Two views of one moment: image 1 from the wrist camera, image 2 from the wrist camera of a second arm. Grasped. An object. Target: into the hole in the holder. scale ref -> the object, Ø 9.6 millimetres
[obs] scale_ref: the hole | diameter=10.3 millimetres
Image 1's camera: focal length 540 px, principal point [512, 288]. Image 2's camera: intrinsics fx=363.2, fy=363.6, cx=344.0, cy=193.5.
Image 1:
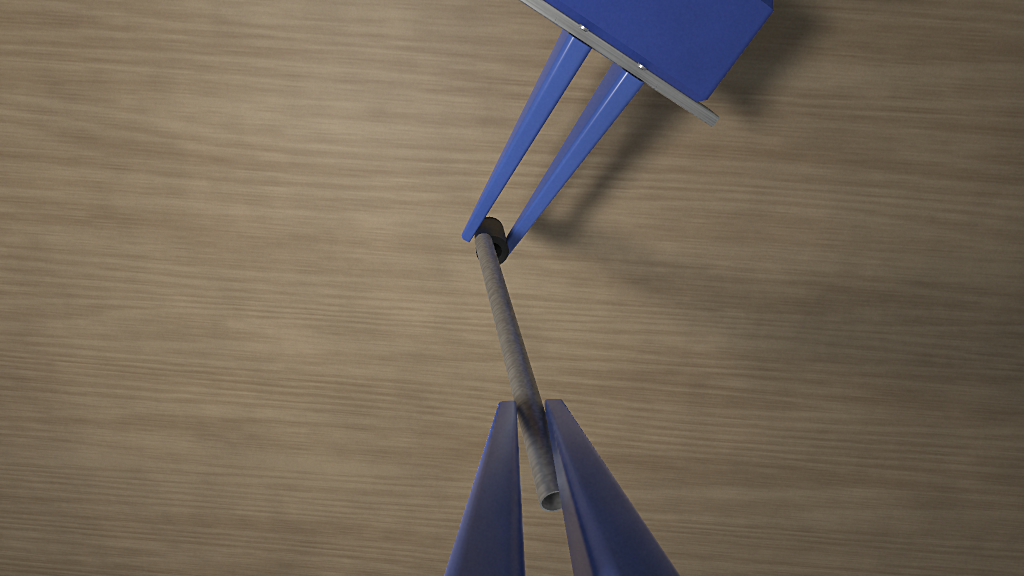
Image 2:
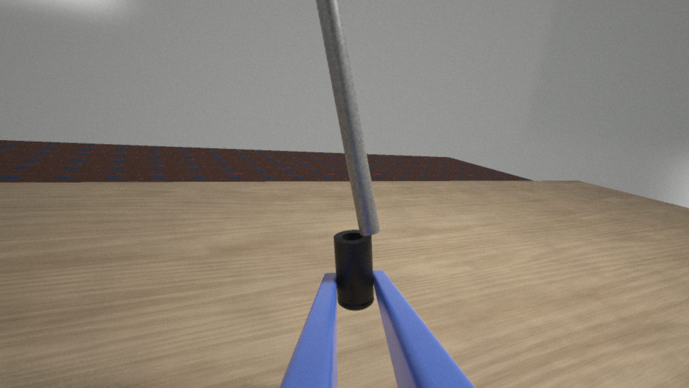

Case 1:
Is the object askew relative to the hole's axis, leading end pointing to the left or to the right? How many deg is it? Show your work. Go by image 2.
Leading end at [369, 232]
50 mm back along its center line: [350, 125]
If it were straight, that would be at [365, 123]
The difference has a component of 15.5 px to the left
At about 2.29 px/mm, that's 15.5 / 2.29 = 6.8 mm
Its back end leans asin(6.8 / 50) = 8° that way, so its leading end points to the right
Answer: 8 degrees right
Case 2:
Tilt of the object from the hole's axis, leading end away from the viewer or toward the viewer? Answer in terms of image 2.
Toward
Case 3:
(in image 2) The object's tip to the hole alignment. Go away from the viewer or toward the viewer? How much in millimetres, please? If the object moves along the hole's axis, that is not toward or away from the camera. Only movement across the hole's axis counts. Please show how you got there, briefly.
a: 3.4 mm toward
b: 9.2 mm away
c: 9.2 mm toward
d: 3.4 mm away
Image 2: leading end at [369, 232], hole at [352, 236]
Image 1: leading end at [483, 241], hole at [492, 251]
Let g be the gap along the axis, d the offset away from image 2's camera, and s the offset to the right in image 2
s ≈ 8.3 mm
In image 2 it looks 1.5 mm out along the axis: 0.93 g + 0.36 d - 0.01 s = 1.5
In image 1 it looks -4.0 mm across the axis (right is positive): -0.66 d - 0.75 s = -4.0
Solving: g = 3.0 mm, d = -3.4 mm
Answer: d
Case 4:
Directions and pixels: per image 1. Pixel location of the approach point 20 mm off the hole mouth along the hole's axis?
[495, 265]
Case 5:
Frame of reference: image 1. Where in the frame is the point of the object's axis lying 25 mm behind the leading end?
[489, 264]
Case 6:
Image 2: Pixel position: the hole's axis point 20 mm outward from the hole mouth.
[350, 196]
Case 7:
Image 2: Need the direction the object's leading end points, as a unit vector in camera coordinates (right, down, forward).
[0.19, 0.97, 0.18]
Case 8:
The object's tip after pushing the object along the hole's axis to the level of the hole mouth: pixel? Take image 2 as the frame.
[370, 238]
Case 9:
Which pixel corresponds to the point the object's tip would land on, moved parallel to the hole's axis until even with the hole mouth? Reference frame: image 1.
[483, 239]
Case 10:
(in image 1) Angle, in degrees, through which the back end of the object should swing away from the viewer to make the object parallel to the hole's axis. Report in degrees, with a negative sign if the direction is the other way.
-8
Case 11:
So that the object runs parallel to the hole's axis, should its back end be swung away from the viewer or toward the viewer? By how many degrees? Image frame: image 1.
8 degrees toward
